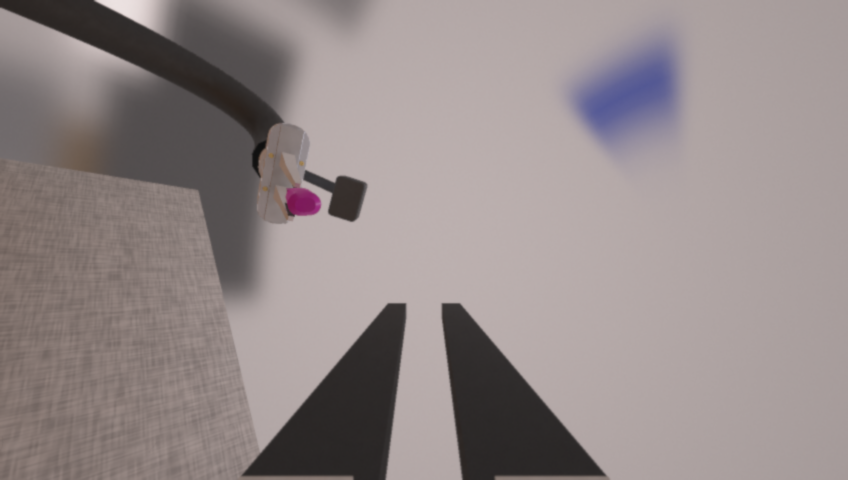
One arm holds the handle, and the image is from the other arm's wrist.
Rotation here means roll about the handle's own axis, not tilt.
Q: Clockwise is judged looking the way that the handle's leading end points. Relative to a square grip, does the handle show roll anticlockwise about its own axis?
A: no
